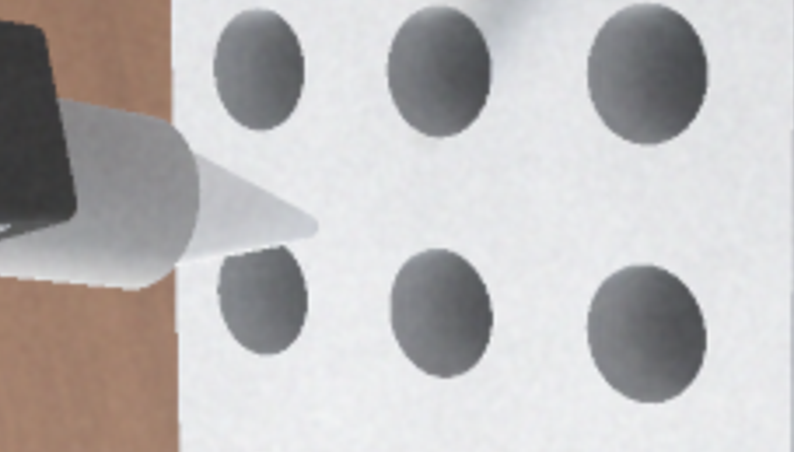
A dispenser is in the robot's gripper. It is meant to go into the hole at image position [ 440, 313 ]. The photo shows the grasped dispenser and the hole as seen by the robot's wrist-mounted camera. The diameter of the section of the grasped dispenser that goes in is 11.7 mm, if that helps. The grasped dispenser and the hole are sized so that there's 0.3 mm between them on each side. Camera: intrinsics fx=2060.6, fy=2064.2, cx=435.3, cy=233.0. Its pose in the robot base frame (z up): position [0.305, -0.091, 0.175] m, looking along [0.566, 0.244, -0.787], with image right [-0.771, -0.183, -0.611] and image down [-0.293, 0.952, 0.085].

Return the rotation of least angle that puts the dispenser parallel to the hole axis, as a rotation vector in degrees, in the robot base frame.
[-10, -3, 0]
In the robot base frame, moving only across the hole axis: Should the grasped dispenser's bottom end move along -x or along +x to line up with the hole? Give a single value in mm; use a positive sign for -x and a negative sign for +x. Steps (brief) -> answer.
Move toward the bottom of the picture ≈ 9.8 mm, along [-0.42, 0.91, 0.00]
Move to the far side ≈ -5.4 mm, along [0.91, 0.42, 0.00]
x: 9.8 × -0.42 + -5.4 × 0.91 = -9.0 mm
Answer: +9.0
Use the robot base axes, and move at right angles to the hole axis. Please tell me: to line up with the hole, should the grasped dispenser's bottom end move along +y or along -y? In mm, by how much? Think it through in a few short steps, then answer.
Move toward the bottom of the picture ≈ 9.8 mm, along [-0.42, 0.91, 0.00]
Move to the far side ≈ -5.4 mm, along [0.91, 0.42, 0.00]
y: 9.8 × 0.91 + -5.4 × 0.42 = 6.6 mm
Answer: +y, 6.6 mm
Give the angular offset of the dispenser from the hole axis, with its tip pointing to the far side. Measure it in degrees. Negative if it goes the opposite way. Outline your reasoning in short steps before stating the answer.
If it were straight, the dispenser would be seen about 42° from end-on
It's seen about 41° from end-on
Its tail end leans 42 - 41 = 1° to the near side, so its tip points to the far side
Answer: +1
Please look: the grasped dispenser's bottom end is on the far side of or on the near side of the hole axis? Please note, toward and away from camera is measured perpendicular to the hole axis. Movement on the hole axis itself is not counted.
far side
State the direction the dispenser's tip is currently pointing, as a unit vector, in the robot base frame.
[-0.05, 0.17, -0.98]
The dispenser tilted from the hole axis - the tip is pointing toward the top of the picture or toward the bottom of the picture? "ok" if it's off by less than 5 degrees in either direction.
down
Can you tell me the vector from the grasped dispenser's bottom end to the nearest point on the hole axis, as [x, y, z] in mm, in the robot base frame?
[-8.9, 6.6, 0.0]
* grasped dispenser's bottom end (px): [308, 227]
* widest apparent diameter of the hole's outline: 130 px
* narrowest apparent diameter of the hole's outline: 102 px
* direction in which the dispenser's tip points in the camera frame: [0.61, 0.09, 0.79]
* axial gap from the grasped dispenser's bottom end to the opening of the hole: 10.4 mm
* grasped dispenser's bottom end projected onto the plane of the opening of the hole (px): [380, 218]
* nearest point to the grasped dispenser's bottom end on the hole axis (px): [369, 326]
